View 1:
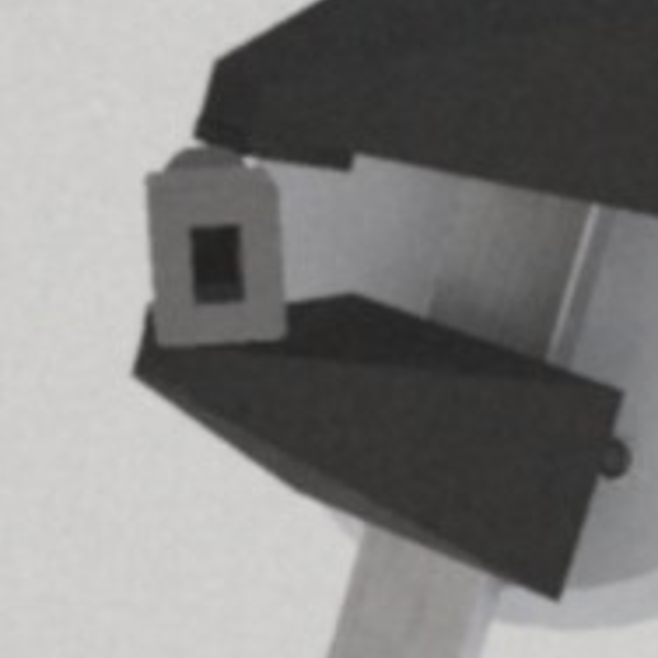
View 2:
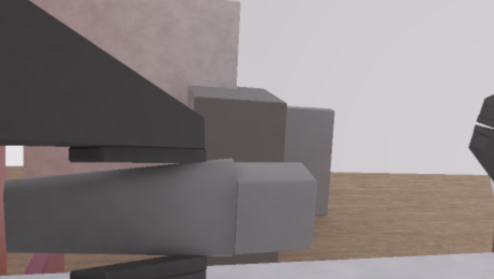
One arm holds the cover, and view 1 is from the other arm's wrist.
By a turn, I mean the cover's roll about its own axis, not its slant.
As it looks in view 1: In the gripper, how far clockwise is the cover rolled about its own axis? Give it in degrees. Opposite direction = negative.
-18
